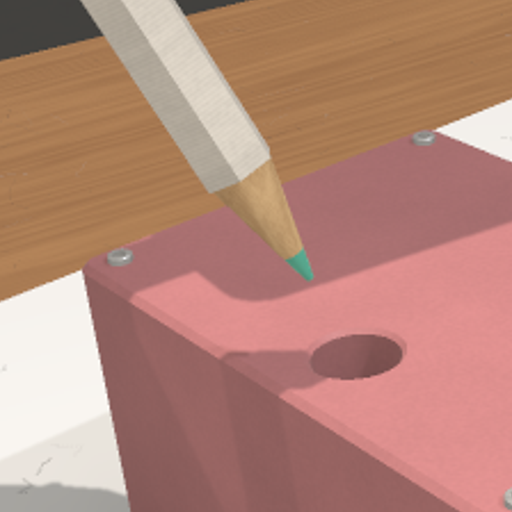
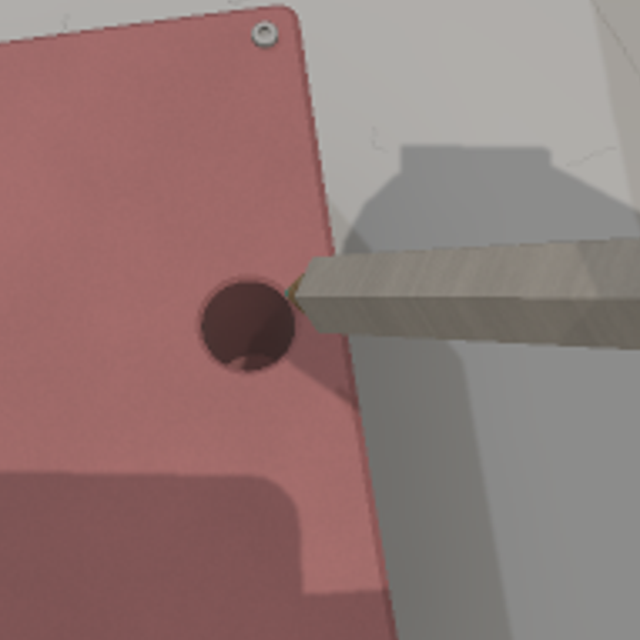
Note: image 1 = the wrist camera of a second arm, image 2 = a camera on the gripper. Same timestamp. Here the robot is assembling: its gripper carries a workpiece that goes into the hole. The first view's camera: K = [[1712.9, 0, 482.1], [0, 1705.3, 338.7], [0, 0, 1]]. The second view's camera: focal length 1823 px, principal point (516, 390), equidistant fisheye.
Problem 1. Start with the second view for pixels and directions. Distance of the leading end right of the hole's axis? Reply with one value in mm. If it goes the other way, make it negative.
+5.6
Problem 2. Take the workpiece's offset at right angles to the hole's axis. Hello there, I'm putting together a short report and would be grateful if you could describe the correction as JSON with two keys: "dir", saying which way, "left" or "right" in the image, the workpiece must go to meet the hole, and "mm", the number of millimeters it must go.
{"dir": "left", "mm": 5.6}
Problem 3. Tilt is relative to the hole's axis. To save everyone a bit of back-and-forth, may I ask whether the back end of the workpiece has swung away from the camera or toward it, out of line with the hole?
Toward
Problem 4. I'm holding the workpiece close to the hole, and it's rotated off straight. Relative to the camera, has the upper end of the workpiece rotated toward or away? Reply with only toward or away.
toward
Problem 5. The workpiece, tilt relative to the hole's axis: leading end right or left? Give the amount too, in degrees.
18.2° left
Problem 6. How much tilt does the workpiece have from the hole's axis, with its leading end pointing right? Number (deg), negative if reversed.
-18.2
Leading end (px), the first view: (310, 279)
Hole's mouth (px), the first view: (355, 352)
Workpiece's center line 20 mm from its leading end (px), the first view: (231, 158)
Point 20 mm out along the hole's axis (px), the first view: (341, 227)
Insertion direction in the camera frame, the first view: [0.06, 0.86, 0.50]
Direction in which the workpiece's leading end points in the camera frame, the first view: [0.48, 0.79, 0.39]
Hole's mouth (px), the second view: (248, 324)
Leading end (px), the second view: (288, 293)
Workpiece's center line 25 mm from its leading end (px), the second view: (355, 293)
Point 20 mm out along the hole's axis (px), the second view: (244, 280)
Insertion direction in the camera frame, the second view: [-0.12, 0.25, 0.96]
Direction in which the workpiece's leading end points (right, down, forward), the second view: [-0.44, -0.05, 0.90]
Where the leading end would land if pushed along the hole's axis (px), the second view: (288, 323)
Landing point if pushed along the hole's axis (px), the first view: (321, 365)
